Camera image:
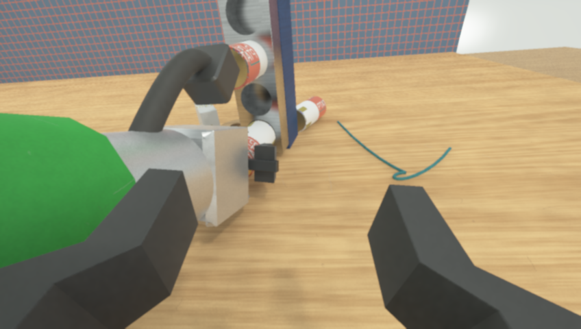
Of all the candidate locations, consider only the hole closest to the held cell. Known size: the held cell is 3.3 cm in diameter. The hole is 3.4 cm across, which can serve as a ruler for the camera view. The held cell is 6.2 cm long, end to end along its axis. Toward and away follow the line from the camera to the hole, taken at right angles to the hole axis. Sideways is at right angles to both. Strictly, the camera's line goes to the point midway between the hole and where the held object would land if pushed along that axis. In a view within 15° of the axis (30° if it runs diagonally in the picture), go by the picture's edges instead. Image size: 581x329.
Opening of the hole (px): (261, 134)
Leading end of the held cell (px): (261, 134)
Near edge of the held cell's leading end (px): (269, 124)
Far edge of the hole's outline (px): (252, 143)
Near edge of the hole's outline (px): (269, 124)
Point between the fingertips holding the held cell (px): (248, 153)
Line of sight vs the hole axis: 33 deg
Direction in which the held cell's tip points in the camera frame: [0.27, -0.53, 0.81]
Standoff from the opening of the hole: 0.4 mm
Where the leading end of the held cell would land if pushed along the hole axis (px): (261, 134)
